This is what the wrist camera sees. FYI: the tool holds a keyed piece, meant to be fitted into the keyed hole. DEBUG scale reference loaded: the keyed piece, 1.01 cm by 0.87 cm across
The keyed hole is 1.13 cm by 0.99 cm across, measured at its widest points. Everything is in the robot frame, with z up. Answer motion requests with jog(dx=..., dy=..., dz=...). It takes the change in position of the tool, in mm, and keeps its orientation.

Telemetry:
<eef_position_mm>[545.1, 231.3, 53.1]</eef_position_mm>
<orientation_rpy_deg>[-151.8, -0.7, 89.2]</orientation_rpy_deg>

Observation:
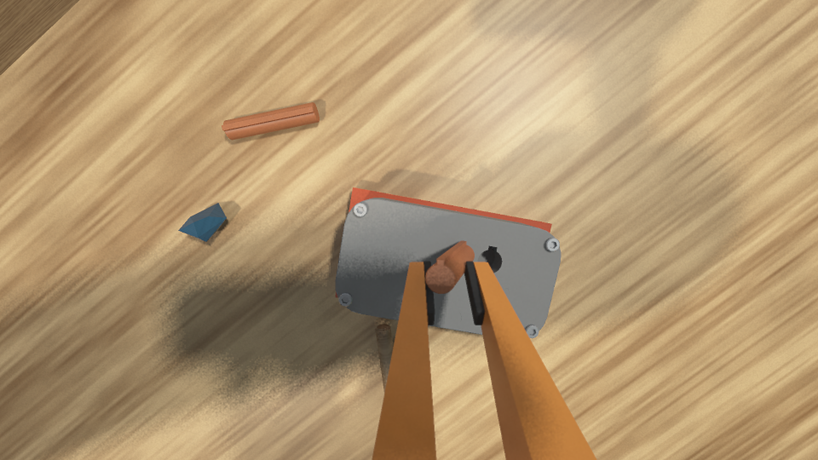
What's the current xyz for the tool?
[545.1, 231.3, 53.1]
